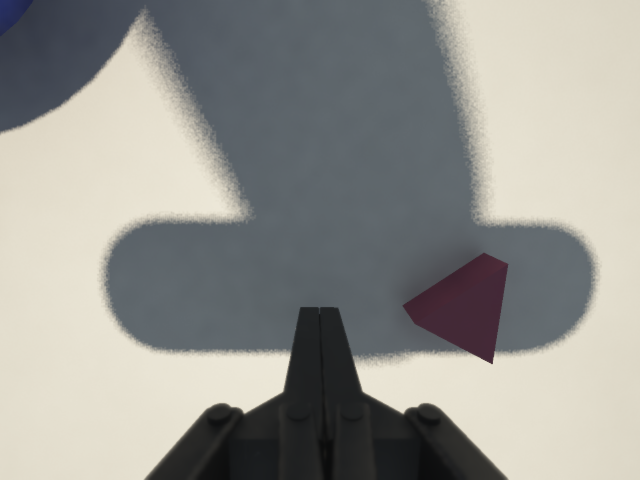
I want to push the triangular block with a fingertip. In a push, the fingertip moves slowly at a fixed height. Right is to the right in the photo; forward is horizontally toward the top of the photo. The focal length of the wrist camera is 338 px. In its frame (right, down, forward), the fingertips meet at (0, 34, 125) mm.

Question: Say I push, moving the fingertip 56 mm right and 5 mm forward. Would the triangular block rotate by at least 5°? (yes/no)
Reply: no

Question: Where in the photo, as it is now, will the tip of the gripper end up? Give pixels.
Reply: (469, 318)
